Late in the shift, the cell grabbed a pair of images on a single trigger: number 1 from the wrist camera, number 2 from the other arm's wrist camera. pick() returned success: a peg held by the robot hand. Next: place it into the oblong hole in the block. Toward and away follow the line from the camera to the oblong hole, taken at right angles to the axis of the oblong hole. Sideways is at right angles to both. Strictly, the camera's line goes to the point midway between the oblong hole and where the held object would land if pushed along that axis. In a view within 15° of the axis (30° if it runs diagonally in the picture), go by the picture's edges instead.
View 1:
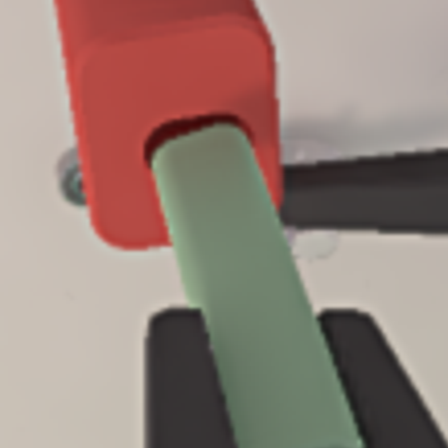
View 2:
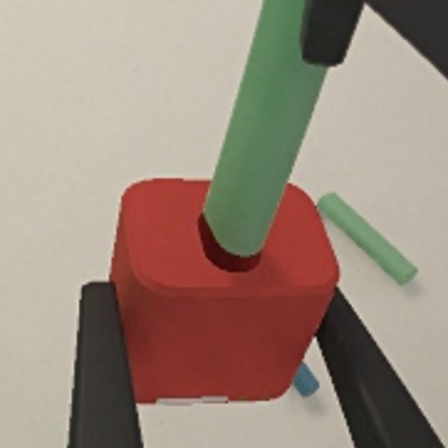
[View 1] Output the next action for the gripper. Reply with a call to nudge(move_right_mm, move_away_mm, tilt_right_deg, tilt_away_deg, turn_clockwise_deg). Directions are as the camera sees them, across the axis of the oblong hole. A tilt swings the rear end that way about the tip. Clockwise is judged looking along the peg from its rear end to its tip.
nudge(0.1, 0.1, -1, 3, 10)
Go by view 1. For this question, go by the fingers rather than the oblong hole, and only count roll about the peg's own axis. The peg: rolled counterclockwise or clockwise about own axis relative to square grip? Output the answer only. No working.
Counterclockwise
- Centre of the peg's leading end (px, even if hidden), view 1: (200, 155)
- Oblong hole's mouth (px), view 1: (198, 146)
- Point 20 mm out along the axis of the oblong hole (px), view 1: (222, 226)
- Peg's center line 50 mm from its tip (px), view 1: (269, 374)
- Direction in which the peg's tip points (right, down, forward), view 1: [0.02, -0.52, 0.85]
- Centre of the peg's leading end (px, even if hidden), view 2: (232, 228)
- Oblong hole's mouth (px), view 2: (229, 238)
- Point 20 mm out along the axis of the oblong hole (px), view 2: (253, 151)
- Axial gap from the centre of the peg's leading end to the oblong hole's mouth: 2.5 mm
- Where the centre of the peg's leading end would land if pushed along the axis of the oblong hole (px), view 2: (229, 238)
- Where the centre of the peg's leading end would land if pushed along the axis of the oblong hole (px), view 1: (197, 146)
